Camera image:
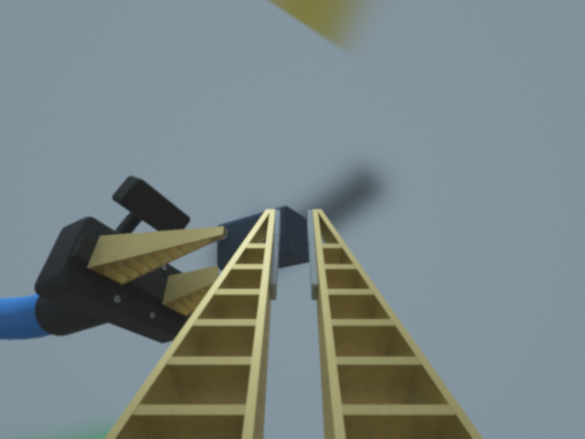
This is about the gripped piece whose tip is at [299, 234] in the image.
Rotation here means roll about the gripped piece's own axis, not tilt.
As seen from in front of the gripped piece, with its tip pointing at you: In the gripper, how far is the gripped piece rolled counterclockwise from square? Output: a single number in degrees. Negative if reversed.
+17

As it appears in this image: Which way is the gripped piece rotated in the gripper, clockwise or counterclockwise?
counterclockwise

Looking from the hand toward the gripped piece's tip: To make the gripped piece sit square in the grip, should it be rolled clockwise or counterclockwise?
counterclockwise

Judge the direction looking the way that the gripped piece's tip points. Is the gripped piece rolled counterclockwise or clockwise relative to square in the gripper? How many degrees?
clockwise, 17 degrees
